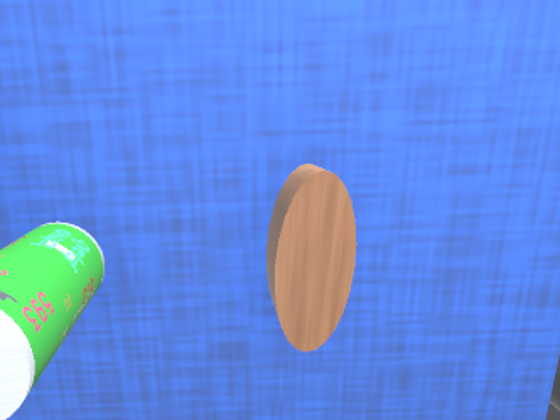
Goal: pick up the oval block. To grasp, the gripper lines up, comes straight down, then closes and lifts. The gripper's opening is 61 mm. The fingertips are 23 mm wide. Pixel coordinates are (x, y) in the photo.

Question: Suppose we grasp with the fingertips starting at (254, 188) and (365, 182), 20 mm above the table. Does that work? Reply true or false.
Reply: true
